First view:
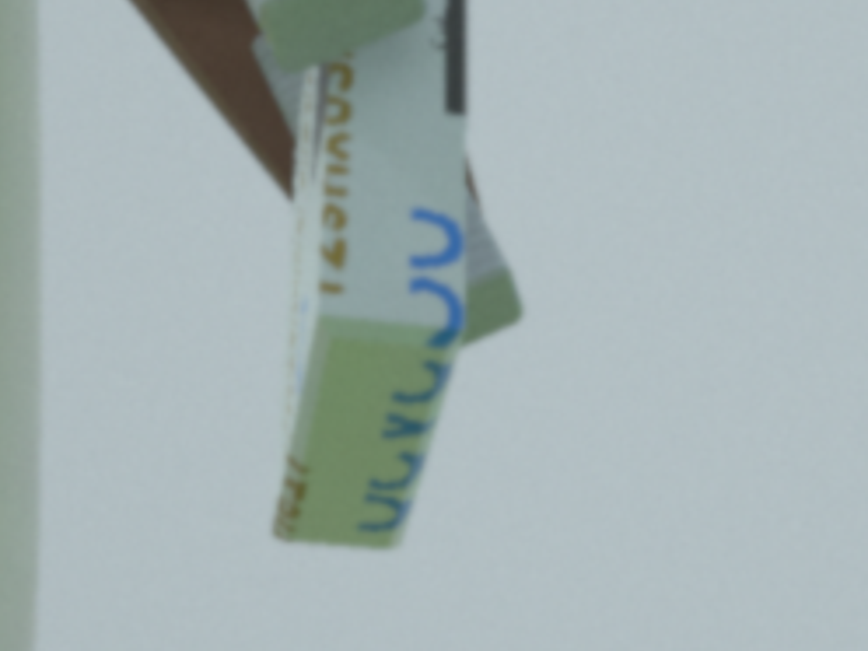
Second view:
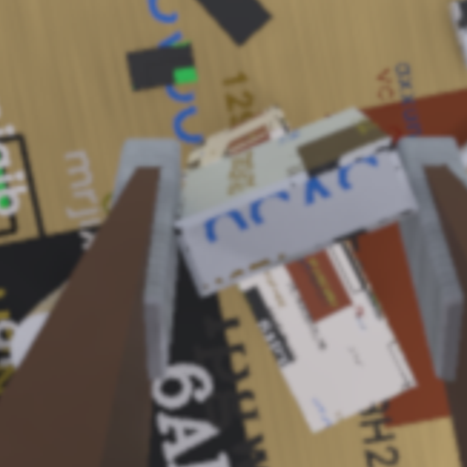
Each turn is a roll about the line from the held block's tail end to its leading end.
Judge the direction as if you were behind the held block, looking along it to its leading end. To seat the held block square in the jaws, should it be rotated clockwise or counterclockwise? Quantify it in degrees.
Clockwise, 21.4°

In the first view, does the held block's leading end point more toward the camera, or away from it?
Toward
